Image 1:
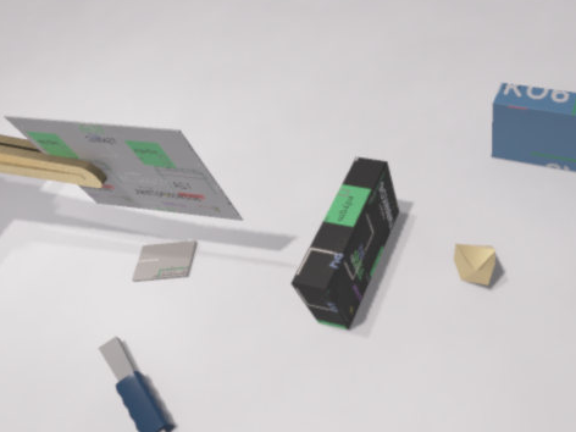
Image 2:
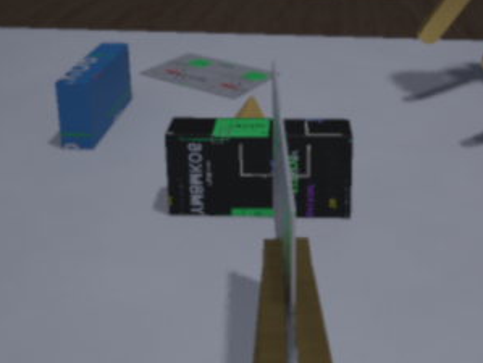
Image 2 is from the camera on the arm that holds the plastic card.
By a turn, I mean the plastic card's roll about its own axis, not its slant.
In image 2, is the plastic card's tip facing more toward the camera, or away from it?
away
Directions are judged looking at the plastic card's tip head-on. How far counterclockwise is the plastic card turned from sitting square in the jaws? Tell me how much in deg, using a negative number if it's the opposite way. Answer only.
3
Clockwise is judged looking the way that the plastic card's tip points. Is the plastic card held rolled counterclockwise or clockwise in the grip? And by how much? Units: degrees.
clockwise, 3°
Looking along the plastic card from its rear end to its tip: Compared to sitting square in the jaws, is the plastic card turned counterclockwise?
no
